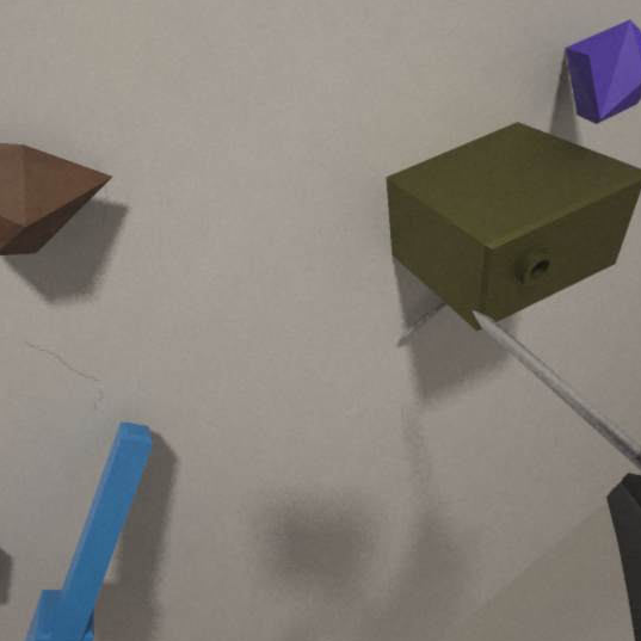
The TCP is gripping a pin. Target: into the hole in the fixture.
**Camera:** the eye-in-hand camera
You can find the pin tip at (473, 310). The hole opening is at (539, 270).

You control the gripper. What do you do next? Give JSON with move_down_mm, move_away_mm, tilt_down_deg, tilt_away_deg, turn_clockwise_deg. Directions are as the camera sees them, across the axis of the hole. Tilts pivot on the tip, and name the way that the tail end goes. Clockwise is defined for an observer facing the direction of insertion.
{"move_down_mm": -16.1, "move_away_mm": 11.4, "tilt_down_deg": -1, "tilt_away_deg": 0, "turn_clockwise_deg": 0}
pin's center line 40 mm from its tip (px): (625, 444)
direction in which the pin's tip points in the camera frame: [-0.38, -0.60, 0.70]
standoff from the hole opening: 1 mm
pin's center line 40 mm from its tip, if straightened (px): (627, 443)
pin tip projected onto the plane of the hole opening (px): (469, 307)
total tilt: 1°
